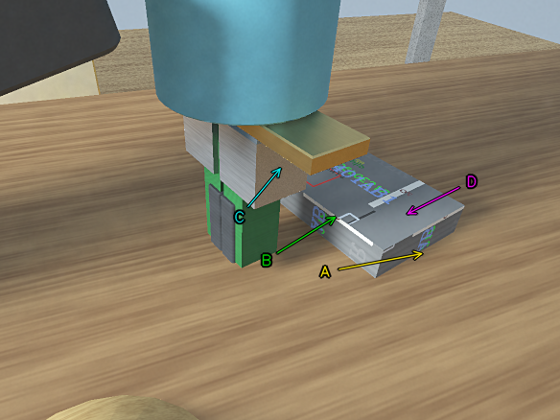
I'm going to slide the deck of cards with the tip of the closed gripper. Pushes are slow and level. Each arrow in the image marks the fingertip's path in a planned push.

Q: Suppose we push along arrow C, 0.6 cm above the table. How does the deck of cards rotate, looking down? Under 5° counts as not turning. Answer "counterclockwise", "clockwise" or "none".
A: clockwise
